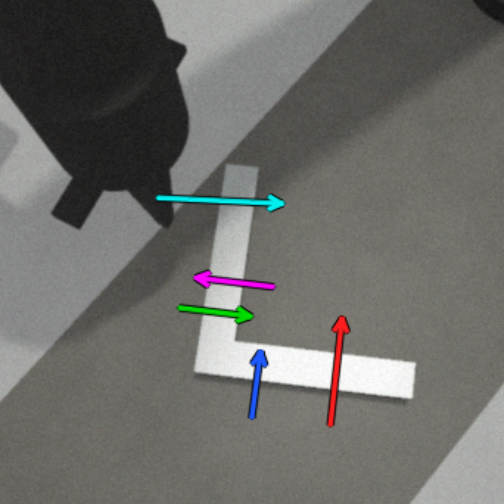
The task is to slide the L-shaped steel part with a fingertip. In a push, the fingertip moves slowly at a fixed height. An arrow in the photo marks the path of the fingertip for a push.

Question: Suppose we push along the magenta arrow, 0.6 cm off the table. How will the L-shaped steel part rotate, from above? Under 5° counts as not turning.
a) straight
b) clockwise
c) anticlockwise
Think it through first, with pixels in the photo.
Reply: The push goes from (272, 286) to (196, 277).
In the photo, it goes mostly left.
The center of mass is at (269, 314).
The push's line passes above the center of mass.
Pushing left, above the center of mass, turns it counterclockwise.
Answer: c
